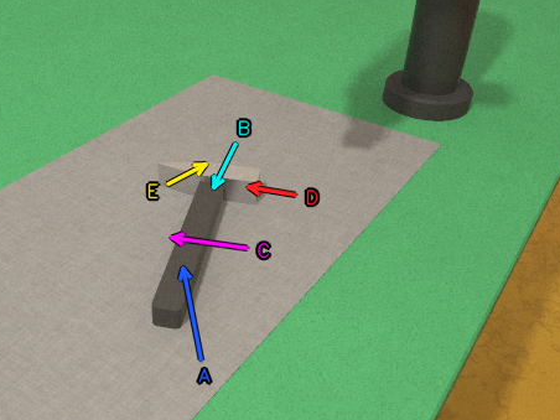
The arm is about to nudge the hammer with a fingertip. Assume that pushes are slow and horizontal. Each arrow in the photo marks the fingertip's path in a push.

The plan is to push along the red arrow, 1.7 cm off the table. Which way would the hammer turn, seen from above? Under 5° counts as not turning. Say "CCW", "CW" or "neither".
neither

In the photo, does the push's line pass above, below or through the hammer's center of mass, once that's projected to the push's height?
Through it

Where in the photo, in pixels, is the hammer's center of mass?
[215, 187]

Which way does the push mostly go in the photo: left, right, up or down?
left
